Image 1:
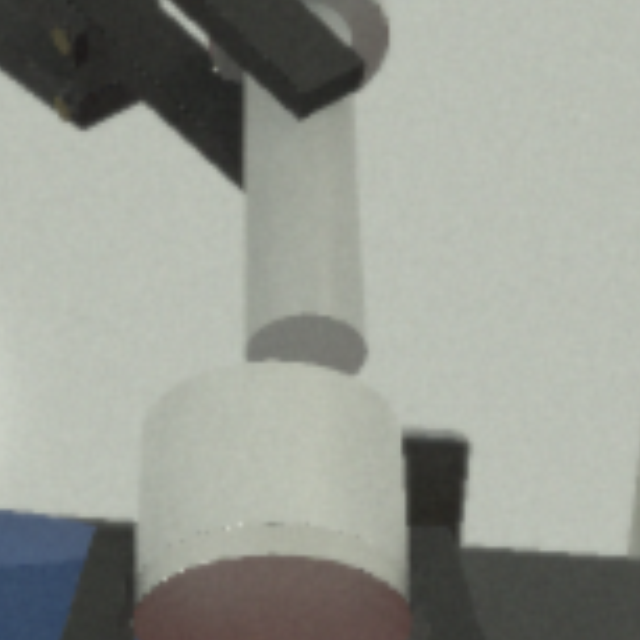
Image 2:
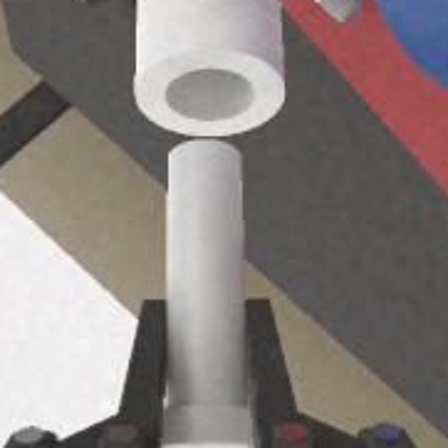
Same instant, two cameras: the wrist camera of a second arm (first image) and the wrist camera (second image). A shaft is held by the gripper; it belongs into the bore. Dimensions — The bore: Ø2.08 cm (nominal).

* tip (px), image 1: (306, 354)
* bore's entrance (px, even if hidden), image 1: (271, 442)
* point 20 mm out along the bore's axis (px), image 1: (270, 324)
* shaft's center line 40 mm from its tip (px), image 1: (300, 142)
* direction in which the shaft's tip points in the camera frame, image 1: [0.00, 0.86, -0.52]
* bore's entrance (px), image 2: (210, 95)
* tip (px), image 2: (204, 159)
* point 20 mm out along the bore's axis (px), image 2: (211, 171)
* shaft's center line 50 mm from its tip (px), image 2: (206, 367)
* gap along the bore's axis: 14.0 mm
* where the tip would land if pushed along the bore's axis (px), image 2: (203, 107)
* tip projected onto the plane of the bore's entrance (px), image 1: (307, 438)

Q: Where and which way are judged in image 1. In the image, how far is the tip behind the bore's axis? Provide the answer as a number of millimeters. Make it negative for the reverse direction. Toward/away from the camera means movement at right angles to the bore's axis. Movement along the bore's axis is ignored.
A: -0.8

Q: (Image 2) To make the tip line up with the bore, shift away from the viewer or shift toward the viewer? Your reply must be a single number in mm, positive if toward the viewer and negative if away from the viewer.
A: +4.7

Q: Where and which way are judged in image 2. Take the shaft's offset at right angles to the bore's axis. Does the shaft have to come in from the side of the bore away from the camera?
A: Yes
